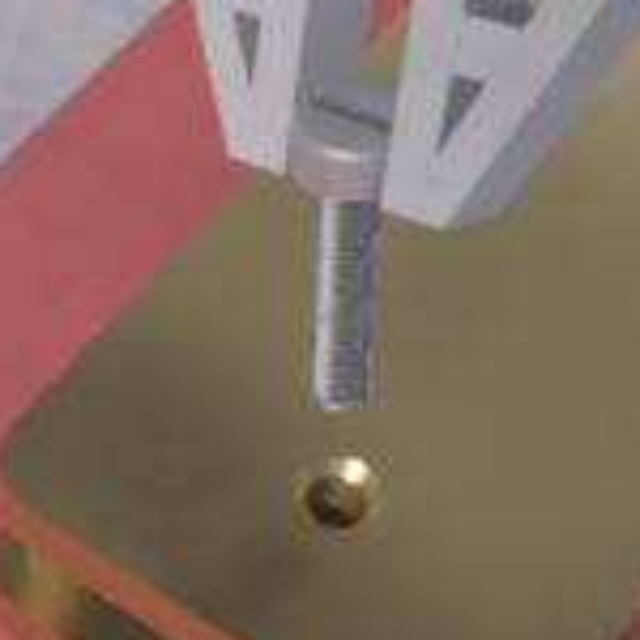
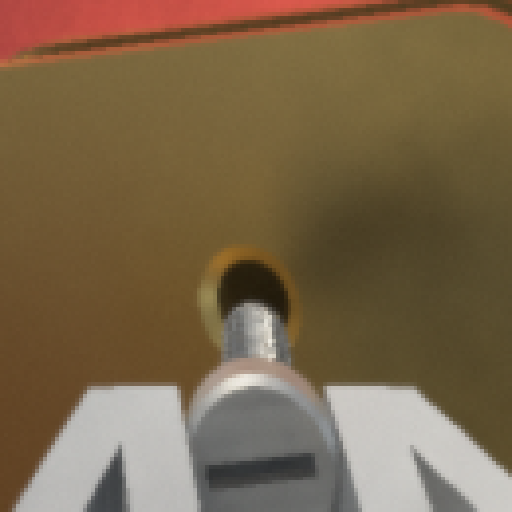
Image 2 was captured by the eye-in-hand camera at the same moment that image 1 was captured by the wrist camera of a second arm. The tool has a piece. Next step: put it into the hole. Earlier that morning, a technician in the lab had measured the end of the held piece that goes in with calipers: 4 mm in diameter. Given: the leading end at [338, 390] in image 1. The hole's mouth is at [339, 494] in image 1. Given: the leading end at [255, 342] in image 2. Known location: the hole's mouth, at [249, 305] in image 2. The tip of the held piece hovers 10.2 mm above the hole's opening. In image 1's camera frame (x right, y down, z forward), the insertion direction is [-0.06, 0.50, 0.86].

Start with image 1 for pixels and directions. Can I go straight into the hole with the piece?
No. Swing the piece's back end 10° right and 5° closer to the camera, pivoting on its leading end. Shift the piece 2 mm right and 1 mm closer to the camera. Then slide it straight in.
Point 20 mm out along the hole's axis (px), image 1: [403, 310]
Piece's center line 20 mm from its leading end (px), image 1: [353, 147]
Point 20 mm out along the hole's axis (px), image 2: [179, 396]
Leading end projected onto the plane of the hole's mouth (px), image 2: [285, 299]
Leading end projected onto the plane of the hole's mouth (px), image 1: [310, 479]
